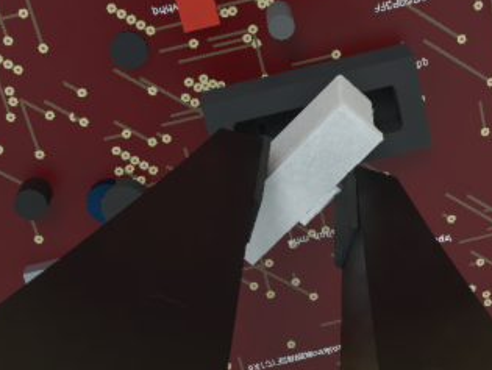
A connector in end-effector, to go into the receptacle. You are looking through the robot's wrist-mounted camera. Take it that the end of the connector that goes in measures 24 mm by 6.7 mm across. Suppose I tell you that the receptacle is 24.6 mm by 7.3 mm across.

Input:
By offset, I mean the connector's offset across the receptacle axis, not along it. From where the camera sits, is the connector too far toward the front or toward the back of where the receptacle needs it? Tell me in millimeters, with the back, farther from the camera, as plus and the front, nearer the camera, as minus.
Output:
+1 mm
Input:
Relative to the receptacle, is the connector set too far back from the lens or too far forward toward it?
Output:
Too far back from the lens, 1 mm.
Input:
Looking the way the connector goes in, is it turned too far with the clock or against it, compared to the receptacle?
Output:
Against it
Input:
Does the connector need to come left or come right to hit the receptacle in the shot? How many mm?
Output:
Right, 3 mm
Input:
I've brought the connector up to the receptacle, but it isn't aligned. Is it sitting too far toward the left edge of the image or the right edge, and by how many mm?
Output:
The left edge, 3 mm
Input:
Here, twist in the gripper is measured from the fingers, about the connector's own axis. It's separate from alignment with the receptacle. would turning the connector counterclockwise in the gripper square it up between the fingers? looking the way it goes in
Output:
yes
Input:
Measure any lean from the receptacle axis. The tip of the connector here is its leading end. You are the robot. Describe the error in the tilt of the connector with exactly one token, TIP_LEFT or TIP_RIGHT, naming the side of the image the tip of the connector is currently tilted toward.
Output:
TIP_RIGHT
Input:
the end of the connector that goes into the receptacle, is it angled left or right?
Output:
right
